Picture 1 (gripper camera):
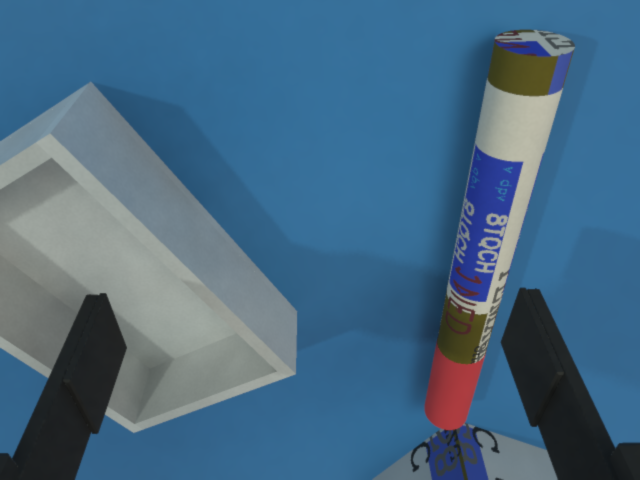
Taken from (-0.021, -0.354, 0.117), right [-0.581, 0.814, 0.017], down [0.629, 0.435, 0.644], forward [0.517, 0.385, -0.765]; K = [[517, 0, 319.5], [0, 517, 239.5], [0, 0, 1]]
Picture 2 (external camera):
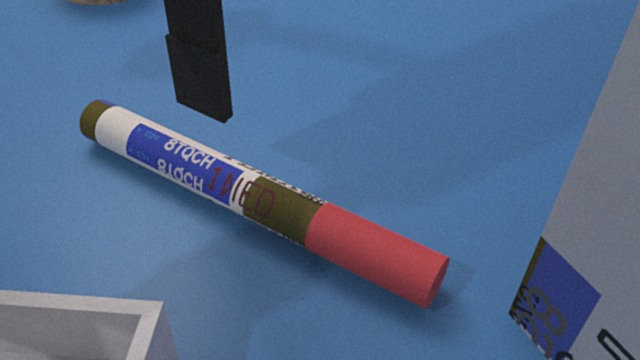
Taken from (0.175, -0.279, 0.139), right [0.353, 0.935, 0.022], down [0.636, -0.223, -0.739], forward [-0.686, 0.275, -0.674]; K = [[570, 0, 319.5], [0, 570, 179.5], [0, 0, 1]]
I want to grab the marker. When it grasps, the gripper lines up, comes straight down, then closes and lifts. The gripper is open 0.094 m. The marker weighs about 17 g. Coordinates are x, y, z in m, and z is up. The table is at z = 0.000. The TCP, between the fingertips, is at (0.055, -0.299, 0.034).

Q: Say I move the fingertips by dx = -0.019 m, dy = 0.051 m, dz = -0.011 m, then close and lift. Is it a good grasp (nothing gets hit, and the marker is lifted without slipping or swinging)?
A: No
